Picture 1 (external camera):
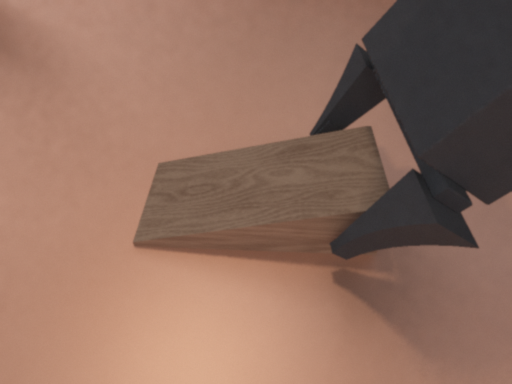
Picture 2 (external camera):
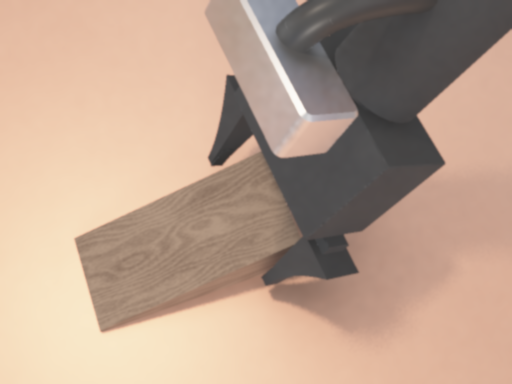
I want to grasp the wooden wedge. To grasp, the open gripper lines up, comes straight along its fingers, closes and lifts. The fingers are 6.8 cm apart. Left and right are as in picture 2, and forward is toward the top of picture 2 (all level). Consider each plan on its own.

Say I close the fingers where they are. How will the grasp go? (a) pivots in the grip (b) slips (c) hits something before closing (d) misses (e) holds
e

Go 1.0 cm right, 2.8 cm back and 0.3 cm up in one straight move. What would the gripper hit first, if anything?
The wooden wedge

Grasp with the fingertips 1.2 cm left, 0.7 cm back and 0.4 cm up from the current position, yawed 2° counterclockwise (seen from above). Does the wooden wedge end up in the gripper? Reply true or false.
true

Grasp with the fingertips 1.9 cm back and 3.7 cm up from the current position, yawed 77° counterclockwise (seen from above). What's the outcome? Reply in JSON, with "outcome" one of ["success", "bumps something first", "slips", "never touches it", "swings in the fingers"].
{"outcome": "never touches it"}

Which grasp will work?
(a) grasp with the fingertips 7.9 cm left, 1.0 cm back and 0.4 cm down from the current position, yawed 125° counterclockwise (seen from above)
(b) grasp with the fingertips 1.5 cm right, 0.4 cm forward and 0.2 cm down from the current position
(b)

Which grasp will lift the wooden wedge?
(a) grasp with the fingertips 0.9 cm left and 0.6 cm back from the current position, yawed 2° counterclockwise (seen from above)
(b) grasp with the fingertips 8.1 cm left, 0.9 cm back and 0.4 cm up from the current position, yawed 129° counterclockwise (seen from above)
(a)

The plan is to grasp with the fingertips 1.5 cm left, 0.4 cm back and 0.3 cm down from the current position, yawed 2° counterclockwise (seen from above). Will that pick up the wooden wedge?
Yes

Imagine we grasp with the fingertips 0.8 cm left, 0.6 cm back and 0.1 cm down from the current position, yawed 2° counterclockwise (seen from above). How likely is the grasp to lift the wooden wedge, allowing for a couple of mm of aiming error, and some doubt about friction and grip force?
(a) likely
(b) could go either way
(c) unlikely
a
